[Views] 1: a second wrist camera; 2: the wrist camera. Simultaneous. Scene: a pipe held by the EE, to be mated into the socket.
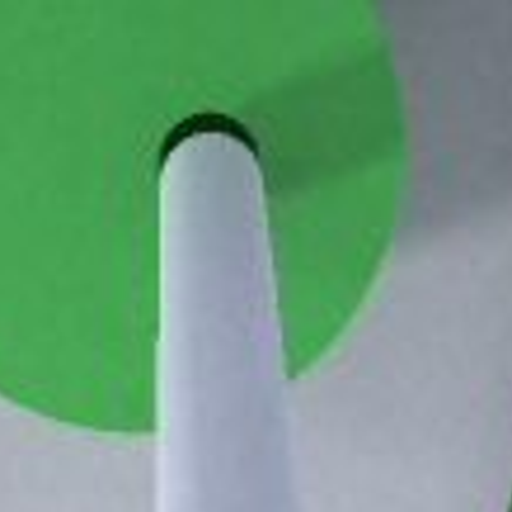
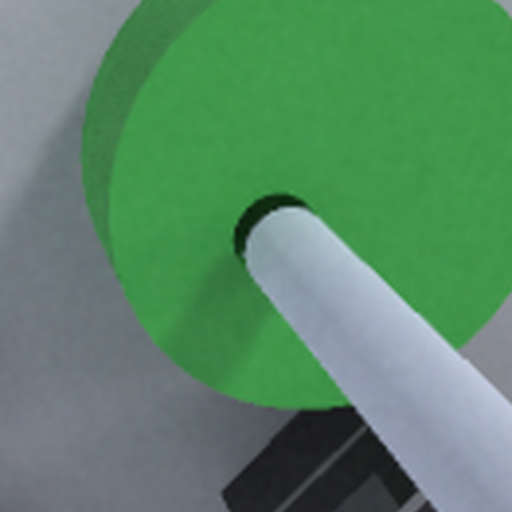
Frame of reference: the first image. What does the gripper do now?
It's lined up and straight, so guide it straight in.
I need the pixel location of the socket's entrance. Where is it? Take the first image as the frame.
[209, 169]
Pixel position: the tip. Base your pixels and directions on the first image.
[211, 188]
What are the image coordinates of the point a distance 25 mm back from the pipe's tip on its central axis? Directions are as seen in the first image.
[216, 276]
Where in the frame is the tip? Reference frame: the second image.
[286, 249]
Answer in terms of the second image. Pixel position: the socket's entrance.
[275, 236]
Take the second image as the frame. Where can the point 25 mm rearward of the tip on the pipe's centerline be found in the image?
[338, 307]
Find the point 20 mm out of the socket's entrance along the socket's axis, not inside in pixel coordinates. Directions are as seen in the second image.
[311, 279]
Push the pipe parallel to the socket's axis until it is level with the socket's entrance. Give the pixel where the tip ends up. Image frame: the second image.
[275, 237]
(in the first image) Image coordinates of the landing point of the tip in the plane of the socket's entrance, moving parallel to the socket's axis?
[209, 168]
